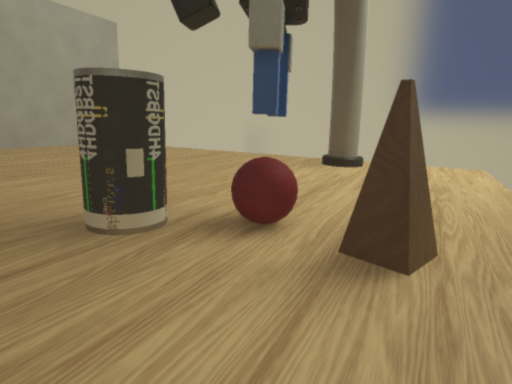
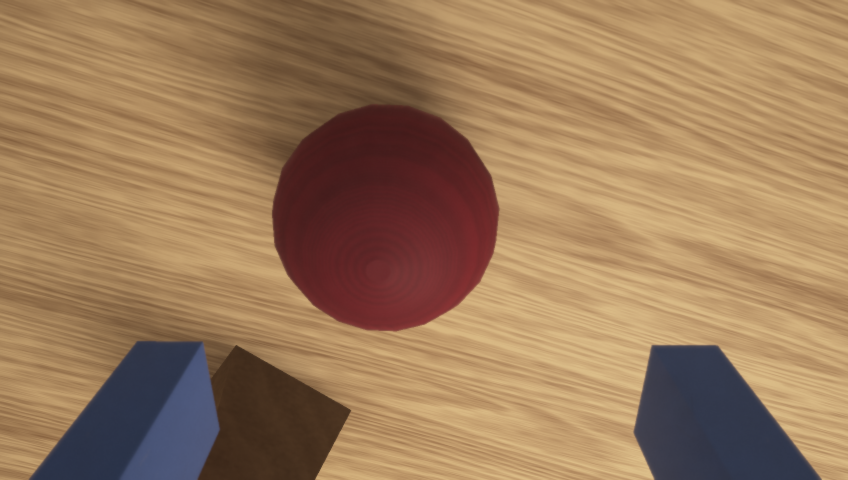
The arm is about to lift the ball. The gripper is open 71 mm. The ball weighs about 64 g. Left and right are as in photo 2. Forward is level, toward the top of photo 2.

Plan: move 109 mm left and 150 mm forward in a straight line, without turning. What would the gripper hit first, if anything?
The can
